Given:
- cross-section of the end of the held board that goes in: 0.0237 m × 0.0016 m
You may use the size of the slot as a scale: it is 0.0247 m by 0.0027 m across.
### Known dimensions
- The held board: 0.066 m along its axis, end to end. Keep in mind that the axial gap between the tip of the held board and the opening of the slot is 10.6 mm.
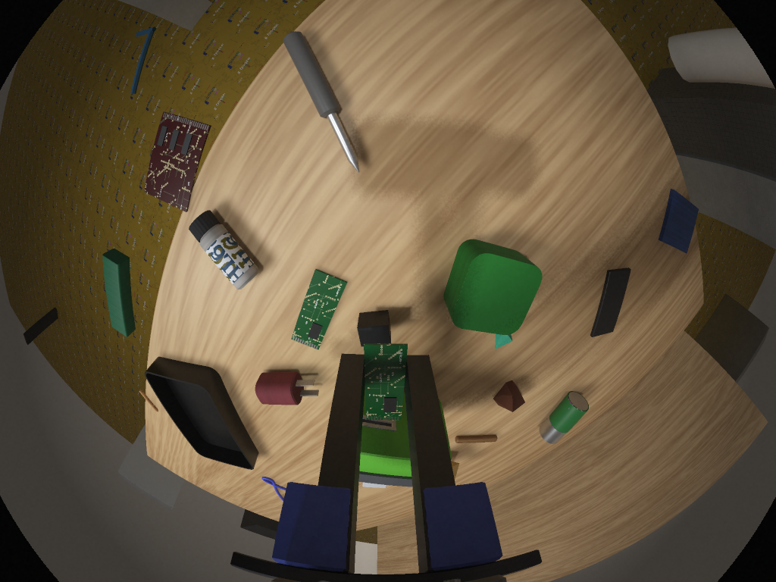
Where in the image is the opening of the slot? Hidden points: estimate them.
(375, 422)

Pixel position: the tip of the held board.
(383, 419)

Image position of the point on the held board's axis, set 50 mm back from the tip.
(385, 365)

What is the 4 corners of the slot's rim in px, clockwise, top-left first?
(358, 417), (391, 423), (391, 426), (358, 420)

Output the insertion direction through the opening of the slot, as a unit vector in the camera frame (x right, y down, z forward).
[-0.28, 0.85, 0.44]

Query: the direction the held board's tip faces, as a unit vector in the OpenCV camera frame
[-0.03, 0.90, 0.43]

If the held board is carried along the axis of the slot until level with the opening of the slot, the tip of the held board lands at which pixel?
(379, 427)

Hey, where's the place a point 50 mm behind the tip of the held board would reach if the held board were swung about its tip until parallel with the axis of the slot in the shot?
(407, 369)

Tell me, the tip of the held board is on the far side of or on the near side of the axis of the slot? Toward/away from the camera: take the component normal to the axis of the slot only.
Near side

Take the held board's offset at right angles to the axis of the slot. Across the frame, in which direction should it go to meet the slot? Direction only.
left

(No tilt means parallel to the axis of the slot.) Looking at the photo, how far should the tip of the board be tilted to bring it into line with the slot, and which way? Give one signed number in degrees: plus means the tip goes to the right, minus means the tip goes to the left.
-14.5°

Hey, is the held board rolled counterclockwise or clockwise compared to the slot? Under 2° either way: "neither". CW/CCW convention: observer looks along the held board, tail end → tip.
neither

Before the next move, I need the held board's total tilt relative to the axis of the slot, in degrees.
14.9°
